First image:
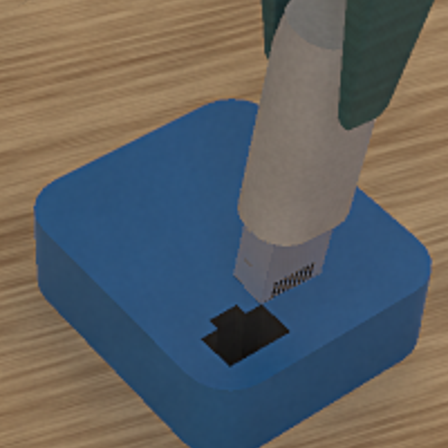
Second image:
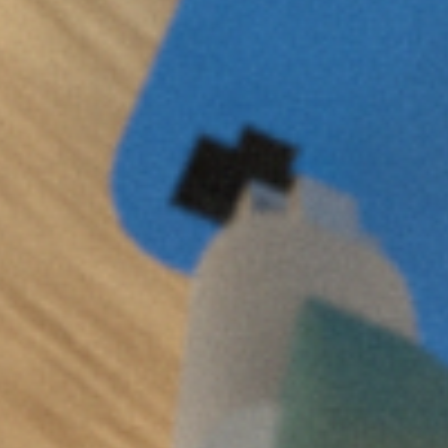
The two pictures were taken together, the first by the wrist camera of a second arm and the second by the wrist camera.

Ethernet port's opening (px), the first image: [246, 335]
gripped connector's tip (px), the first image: [276, 274]
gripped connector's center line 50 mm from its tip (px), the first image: [338, 27]
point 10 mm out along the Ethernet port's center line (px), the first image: [249, 291]
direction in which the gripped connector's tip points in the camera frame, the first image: [-0.13, 0.59, 0.80]
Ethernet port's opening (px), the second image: [246, 195]
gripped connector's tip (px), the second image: [299, 244]
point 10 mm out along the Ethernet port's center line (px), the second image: [246, 215]
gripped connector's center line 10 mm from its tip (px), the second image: [300, 282]
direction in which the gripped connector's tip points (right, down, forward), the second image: [0.09, -0.33, 0.94]
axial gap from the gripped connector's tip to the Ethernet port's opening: 0.0108 m
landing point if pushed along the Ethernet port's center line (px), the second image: [296, 220]
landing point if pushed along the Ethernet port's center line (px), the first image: [271, 322]
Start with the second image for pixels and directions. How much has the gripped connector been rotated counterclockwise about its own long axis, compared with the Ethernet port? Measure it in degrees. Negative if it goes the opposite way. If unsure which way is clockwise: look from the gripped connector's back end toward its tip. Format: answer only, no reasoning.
-1
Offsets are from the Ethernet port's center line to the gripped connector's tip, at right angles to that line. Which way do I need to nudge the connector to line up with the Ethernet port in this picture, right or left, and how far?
Left, 4.4 mm
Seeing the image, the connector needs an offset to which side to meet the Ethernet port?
The left
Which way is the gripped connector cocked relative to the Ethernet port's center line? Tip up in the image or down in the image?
up
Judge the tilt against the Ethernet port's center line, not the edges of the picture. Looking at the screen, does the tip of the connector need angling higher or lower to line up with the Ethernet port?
Lower
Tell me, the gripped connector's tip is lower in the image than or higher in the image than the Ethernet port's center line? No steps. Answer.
lower
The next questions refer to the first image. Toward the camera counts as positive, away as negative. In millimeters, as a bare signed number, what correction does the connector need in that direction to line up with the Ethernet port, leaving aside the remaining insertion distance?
3.1
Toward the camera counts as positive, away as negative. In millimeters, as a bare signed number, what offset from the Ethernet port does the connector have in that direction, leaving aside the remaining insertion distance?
-3.1
